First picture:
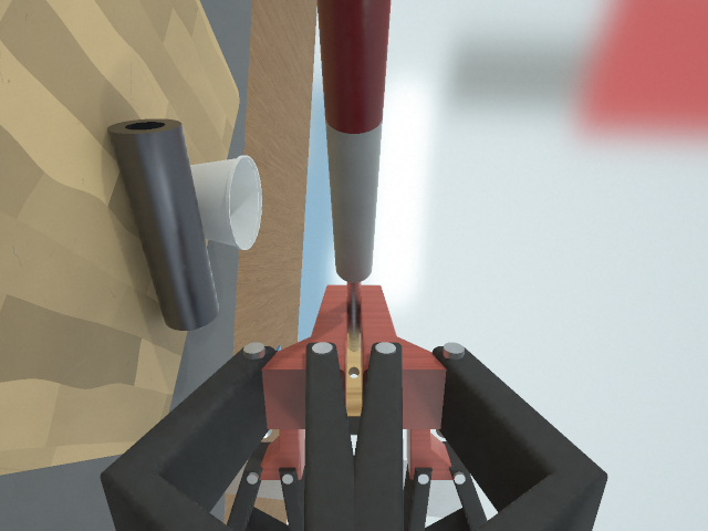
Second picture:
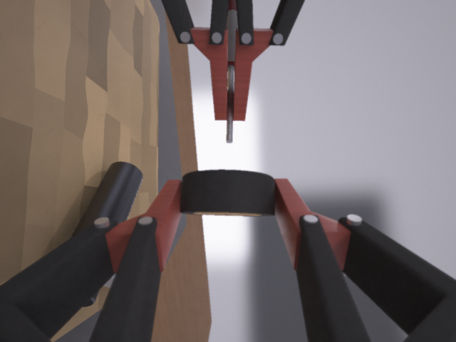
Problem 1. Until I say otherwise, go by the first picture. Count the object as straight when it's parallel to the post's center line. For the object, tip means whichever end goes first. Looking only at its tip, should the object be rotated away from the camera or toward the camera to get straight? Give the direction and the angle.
Away from the camera, 9°

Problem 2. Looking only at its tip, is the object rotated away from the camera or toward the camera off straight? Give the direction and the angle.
Toward the camera, 9°

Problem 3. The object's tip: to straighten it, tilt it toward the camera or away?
Away, by 9°.

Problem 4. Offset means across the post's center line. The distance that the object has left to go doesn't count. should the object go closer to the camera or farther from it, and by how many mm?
farther from the camera, 2 mm

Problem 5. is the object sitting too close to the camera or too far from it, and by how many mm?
too close to the camera, 2 mm

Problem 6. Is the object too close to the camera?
Yes.
